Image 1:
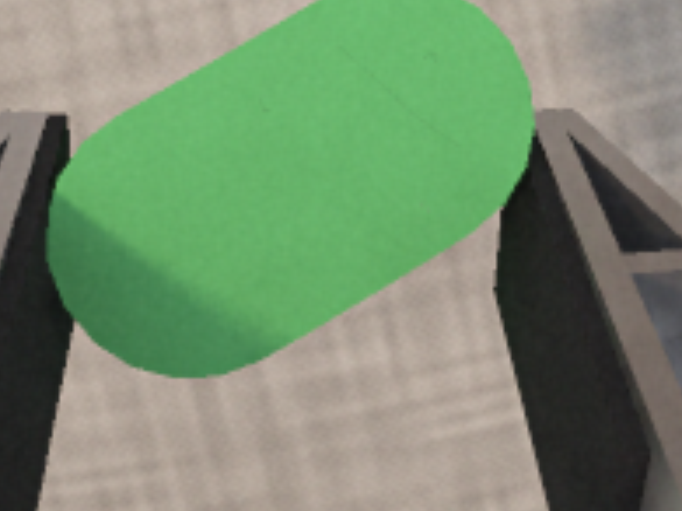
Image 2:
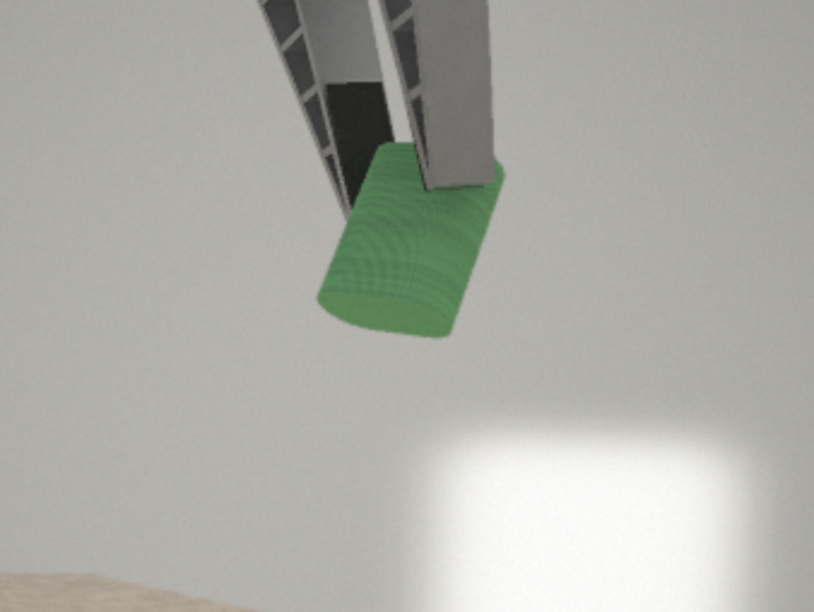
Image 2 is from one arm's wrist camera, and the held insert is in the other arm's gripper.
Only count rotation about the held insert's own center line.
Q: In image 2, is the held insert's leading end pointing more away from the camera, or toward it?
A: Toward
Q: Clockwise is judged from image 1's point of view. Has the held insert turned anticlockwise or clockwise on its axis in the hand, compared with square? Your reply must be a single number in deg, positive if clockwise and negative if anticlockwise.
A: -31
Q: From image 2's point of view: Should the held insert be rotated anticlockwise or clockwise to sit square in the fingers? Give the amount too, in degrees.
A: 31 degrees anticlockwise
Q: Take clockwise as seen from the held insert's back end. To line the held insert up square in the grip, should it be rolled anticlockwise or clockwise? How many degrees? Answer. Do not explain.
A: 31 degrees clockwise
